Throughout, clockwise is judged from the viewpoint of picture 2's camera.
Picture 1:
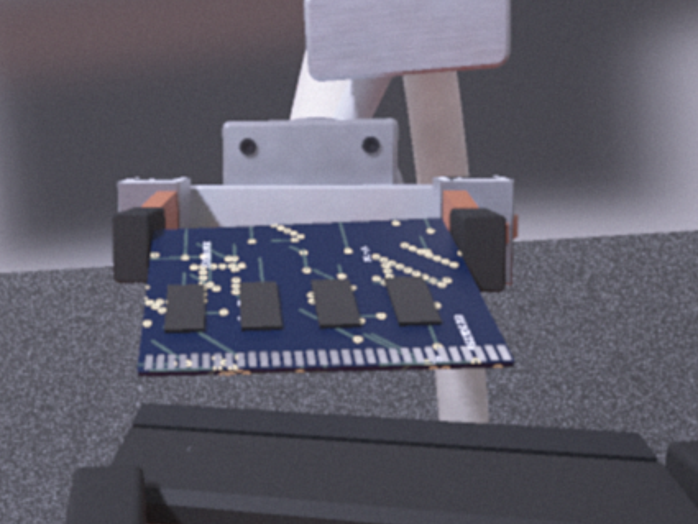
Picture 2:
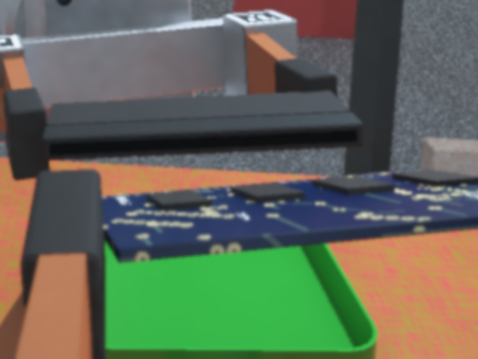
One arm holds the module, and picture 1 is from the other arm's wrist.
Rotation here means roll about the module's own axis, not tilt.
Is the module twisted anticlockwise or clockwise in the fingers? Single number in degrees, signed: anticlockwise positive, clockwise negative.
1

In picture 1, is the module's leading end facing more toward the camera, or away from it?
Toward
